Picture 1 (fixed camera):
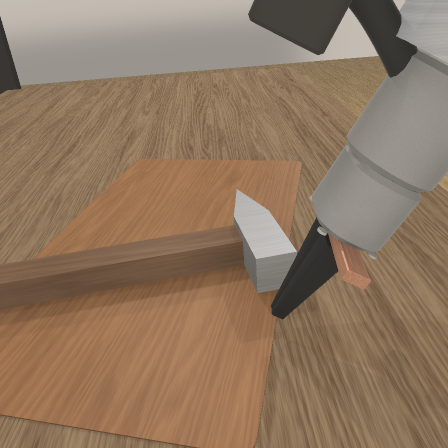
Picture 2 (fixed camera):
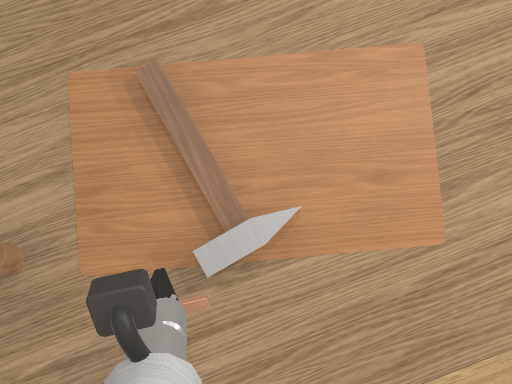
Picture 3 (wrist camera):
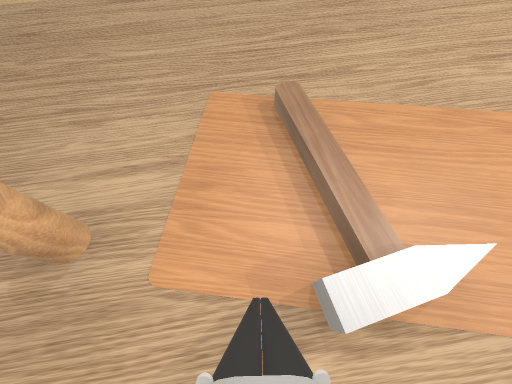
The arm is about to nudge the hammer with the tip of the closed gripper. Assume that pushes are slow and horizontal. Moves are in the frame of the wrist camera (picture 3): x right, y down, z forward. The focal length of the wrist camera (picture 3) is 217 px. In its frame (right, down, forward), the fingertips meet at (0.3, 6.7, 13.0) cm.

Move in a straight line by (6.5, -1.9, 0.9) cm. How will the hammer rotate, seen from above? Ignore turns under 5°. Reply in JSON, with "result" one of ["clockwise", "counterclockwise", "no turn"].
{"result": "no turn"}

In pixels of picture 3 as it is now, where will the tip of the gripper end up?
(361, 267)

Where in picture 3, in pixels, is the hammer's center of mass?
(381, 265)

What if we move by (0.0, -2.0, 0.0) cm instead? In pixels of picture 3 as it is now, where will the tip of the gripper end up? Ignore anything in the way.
(260, 270)
